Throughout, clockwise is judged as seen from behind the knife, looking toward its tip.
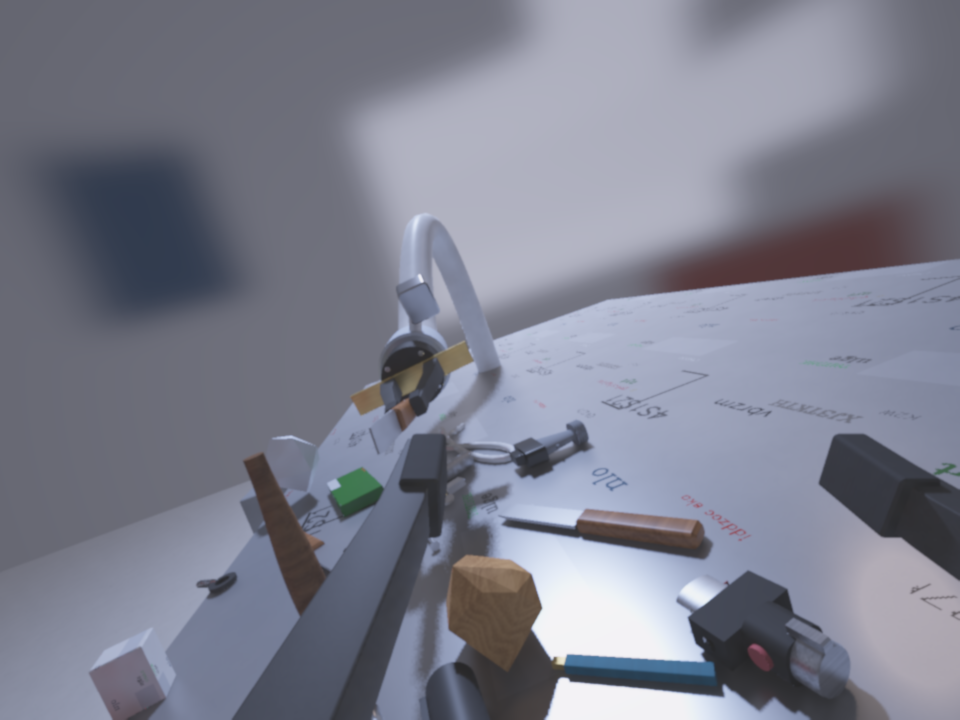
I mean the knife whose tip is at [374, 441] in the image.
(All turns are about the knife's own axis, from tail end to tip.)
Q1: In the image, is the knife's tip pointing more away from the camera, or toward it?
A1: Toward
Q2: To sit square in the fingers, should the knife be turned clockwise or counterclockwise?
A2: Clockwise
